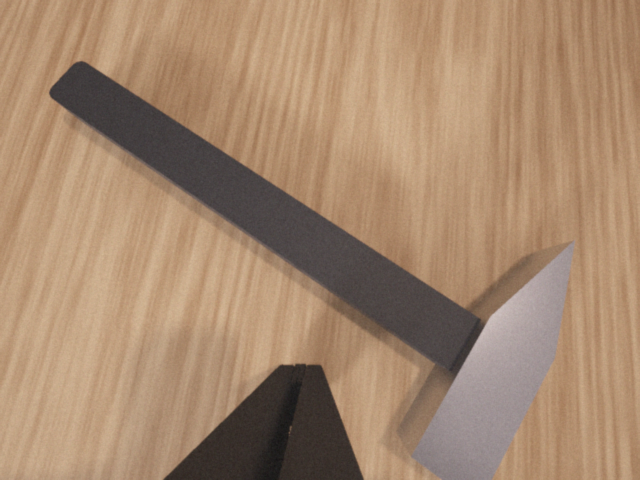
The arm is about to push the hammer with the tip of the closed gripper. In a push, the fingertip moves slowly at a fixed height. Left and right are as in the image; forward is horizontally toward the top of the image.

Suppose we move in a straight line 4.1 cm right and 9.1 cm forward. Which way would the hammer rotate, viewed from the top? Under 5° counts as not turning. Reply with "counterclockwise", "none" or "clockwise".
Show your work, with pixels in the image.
The push goes from (300, 382) to (397, 156).
In the image, it goes mostly up.
The center of mass is at (451, 347). Projected to the push's height, it's at (444, 345).
The push's line passes left of the center of mass.
Pushing up, left of the center of mass, turns it clockwise.
Answer: clockwise

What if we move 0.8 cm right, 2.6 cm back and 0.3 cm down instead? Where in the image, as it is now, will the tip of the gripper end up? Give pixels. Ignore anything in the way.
(323, 458)

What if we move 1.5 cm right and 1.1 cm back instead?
(341, 414)
